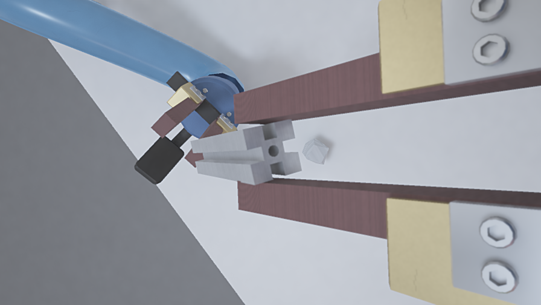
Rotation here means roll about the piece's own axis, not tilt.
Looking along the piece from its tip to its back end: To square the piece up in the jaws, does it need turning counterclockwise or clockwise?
counterclockwise
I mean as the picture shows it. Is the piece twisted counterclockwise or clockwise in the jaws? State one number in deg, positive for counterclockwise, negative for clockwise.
11
